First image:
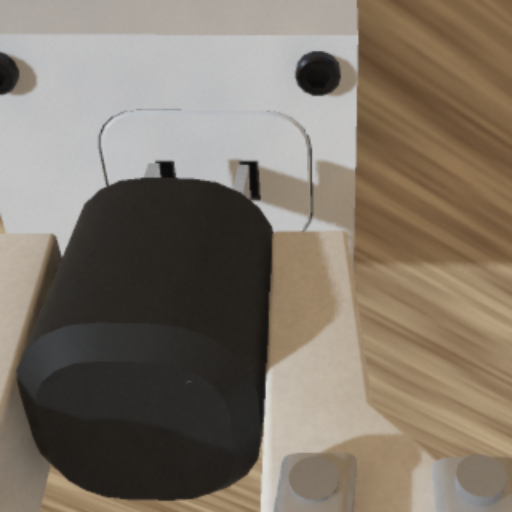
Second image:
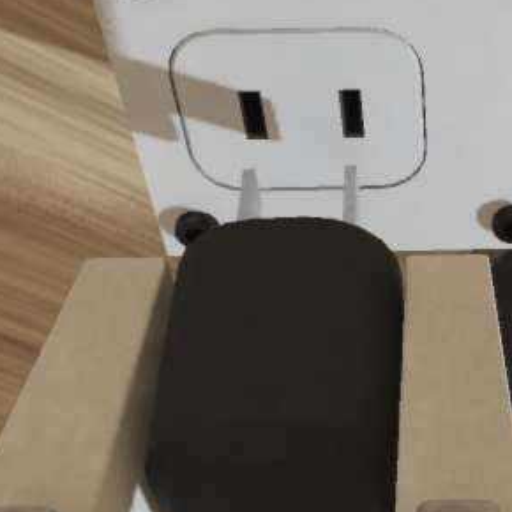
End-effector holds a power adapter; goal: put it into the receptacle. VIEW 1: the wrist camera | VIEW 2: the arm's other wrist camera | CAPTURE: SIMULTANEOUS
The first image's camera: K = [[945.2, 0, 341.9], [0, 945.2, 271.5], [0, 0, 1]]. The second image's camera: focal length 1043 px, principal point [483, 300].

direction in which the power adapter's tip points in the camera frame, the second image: [-0.07, -0.76, 0.65]
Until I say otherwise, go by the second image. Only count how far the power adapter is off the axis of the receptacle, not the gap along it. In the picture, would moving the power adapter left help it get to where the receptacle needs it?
Yes
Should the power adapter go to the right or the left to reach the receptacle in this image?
The left
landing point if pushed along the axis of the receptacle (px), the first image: [205, 152]
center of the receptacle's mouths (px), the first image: [208, 181]
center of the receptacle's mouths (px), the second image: [302, 114]
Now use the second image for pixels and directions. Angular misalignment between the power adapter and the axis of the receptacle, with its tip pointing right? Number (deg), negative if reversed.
-2.2
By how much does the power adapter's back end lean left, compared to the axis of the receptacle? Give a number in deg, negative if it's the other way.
-2.2
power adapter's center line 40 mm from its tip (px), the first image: [150, 380]
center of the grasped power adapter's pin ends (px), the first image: [200, 181]
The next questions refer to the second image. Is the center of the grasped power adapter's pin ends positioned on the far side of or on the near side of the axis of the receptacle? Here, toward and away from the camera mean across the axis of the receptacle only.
far side
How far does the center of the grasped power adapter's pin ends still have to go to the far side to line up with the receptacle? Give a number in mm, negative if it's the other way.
-5.3
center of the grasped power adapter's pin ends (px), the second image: [302, 183]
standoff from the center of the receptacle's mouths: 7.3 mm
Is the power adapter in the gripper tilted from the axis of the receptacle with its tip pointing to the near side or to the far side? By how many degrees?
near side, 2.8 degrees
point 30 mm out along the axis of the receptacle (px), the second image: [280, 279]
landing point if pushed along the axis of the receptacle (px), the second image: [307, 148]
